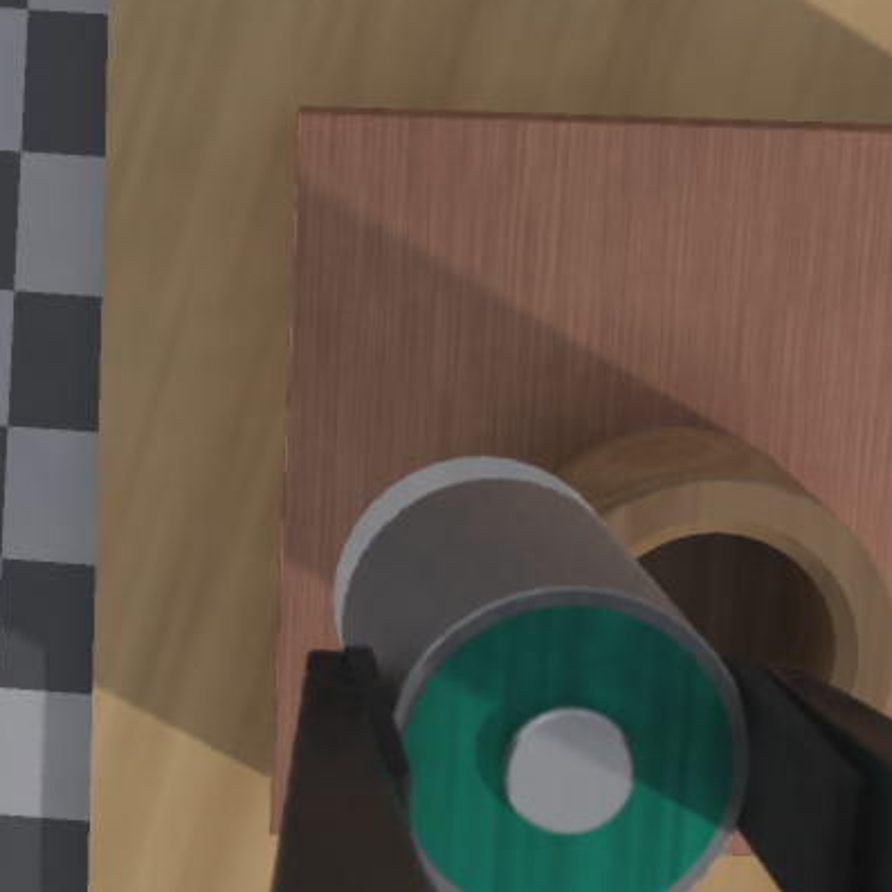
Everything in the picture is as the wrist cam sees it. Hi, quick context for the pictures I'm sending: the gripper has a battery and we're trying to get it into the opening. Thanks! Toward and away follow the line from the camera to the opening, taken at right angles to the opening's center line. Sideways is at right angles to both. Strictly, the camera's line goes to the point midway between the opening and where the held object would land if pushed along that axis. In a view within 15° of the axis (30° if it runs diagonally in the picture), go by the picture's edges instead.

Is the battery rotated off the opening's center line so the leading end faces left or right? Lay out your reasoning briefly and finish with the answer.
Leading end at (476, 596)
50 mm back along its center line: (567, 767)
If it were straight, that would be at (530, 768)
The difference has a component of 32.3 px right
At about 14.34 px/mm, that's 32.3 / 14.34 = 2.3 mm
Its tail end leans asin(2.3 / 50) = 3° that way, so its leading end points left
=> Left

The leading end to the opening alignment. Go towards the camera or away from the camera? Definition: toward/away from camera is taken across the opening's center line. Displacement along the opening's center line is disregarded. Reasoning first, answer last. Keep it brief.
Leading end at (476, 596), opening at (713, 657)
Gap along the axis ≈ 40.9 mm
Pushed straight in, it lands at (447, 505)
Its miss has a component of 253.8 px towards the camera
Scale that way ≈ 9.01 px/mm
Offset = 253.8 / 9.01 = 28.2 mm
=> Away

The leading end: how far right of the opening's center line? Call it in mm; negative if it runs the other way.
-17.9
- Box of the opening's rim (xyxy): [589, 537, 839, 775]
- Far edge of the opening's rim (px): (766, 763)
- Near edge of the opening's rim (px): (660, 550)
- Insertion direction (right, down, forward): [0.06, -0.21, 0.98]
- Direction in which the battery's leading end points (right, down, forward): [0.00, -0.21, 0.98]
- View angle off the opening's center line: 18°
